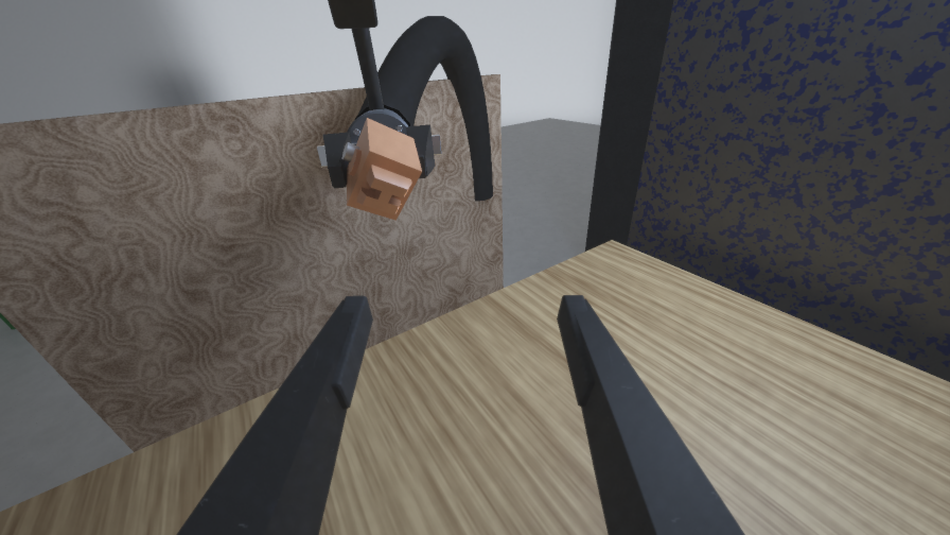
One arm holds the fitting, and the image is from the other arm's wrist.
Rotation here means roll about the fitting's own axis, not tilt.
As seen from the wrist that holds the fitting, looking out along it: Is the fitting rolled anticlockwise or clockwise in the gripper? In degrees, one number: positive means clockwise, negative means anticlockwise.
-31.4
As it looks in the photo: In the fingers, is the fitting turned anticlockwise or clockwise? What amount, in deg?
31.4° clockwise
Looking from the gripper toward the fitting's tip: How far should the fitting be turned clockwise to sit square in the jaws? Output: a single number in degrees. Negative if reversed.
+31.4
